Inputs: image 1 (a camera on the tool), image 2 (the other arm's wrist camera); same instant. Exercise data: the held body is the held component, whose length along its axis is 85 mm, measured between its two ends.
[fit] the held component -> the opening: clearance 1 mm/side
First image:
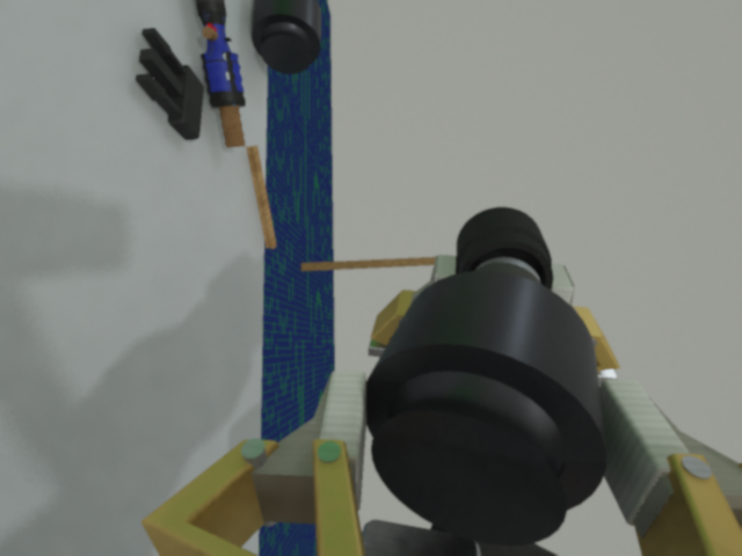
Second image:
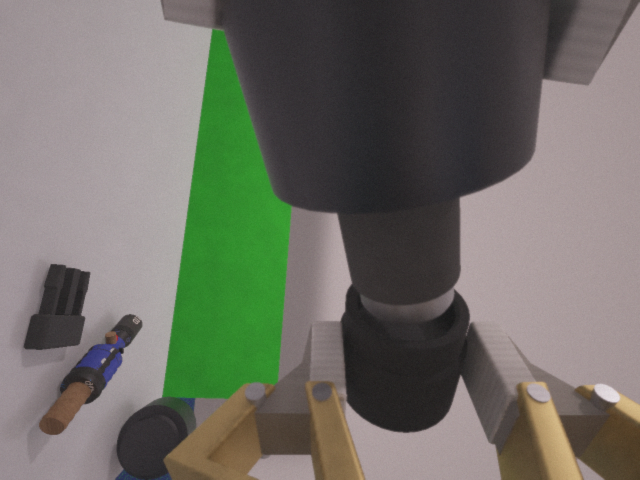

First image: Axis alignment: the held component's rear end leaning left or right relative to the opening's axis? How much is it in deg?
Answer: left, 11°
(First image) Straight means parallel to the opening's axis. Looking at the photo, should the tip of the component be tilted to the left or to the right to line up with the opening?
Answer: To the left.
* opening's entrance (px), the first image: [505, 281]
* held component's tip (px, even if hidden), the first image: [505, 285]
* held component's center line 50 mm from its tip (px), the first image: [484, 373]
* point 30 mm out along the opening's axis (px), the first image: [514, 328]
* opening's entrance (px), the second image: [405, 302]
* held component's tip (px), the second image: [405, 293]
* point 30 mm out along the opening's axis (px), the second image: [419, 207]
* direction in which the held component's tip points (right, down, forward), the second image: [0.21, 0.85, 0.49]
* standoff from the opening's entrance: 3 mm
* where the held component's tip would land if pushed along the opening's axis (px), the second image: [404, 302]
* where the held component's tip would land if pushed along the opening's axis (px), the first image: [504, 281]
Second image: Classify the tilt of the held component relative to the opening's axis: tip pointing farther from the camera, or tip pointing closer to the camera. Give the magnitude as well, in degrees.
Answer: farther, 4°
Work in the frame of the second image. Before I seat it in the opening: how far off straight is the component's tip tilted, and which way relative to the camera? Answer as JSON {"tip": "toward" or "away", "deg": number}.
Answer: {"tip": "away", "deg": 4}
